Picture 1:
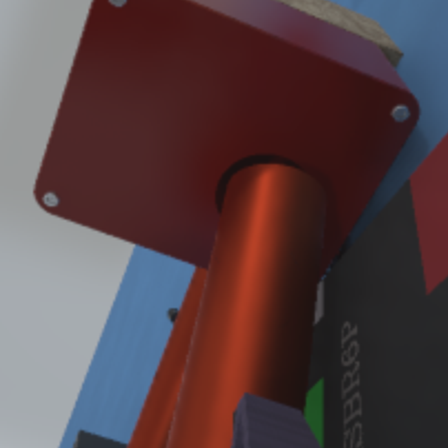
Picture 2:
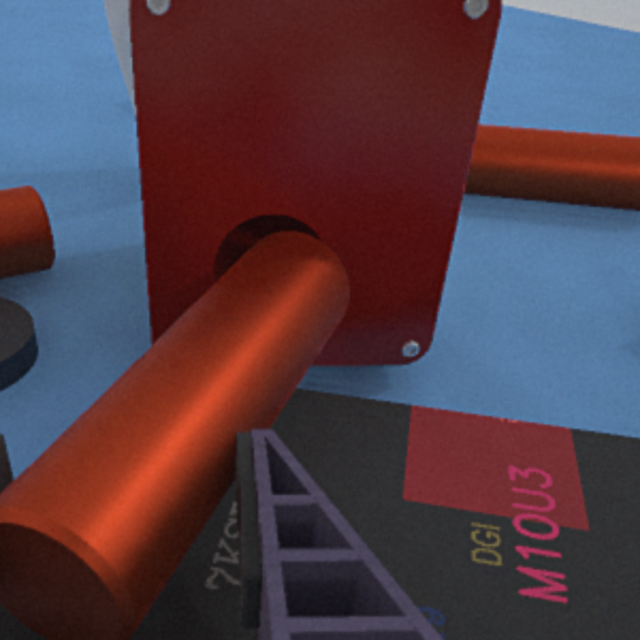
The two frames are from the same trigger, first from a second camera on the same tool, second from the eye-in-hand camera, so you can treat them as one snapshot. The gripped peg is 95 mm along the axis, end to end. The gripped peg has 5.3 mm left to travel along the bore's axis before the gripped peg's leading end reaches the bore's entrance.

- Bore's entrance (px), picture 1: x=264, y=198
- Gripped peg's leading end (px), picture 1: x=277, y=192
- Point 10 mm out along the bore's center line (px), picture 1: x=265, y=217
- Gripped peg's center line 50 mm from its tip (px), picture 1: x=244, y=385
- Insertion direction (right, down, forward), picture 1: [0.04, -0.45, 0.89]
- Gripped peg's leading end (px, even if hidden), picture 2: x=296, y=284
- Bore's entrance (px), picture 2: x=270, y=270
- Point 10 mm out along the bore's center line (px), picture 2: x=273, y=290
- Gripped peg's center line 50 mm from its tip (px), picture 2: x=197, y=404
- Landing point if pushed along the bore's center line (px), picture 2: x=294, y=274
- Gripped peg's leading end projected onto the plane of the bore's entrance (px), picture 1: x=275, y=182

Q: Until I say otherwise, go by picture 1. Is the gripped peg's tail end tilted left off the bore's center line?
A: Yes

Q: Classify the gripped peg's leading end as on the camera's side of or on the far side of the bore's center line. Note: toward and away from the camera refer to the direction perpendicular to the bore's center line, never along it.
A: Camera's side

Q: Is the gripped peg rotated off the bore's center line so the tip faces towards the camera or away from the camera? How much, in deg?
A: Towards, 22°

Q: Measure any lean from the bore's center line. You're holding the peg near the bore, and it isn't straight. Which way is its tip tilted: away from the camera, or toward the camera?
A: toward

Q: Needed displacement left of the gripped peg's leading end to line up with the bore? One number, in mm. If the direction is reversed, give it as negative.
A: 3.5

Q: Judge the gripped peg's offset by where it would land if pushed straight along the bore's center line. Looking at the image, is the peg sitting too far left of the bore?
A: No

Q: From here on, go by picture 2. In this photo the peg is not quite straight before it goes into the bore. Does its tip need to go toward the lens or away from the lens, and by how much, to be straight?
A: Toward the lens, 6°

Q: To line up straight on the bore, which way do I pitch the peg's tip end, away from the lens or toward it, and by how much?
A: Toward the lens, 6°
